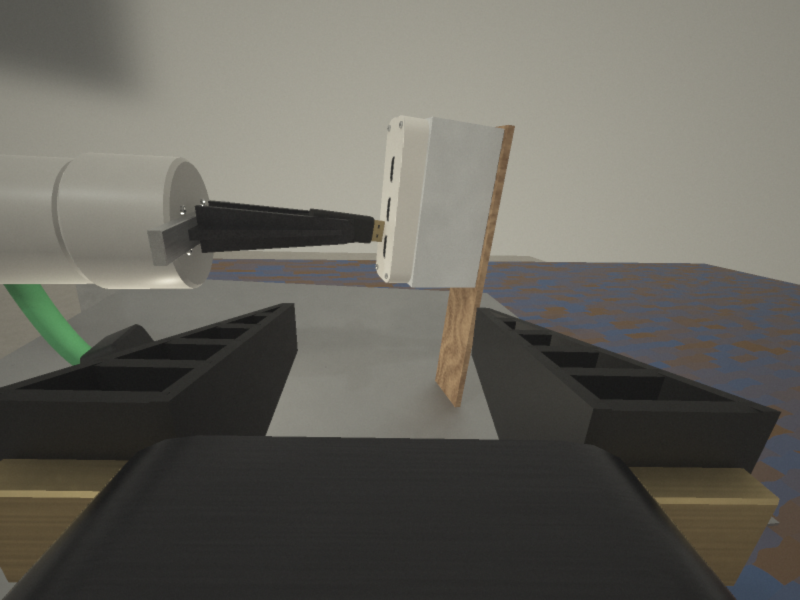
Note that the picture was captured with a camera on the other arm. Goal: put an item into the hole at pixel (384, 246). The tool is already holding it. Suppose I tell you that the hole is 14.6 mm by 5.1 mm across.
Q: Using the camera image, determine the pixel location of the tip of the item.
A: (382, 231)

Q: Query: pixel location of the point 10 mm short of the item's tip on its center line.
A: (368, 229)

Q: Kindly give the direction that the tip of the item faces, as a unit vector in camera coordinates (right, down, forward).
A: [0.87, -0.01, 0.49]

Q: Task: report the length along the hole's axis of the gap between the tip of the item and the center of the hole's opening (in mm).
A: 2.1

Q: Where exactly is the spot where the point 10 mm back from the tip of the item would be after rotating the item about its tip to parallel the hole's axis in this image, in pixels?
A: (367, 230)

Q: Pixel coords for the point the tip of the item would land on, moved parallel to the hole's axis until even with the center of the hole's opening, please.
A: (385, 231)

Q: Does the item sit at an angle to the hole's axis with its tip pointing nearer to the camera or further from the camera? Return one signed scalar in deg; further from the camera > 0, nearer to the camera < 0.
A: 10.7

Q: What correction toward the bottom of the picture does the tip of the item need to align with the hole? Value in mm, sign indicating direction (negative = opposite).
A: 10.1

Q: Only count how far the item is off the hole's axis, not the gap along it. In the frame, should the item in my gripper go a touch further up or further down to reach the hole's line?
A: down

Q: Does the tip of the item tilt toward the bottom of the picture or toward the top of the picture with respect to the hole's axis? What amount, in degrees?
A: 2.5° down
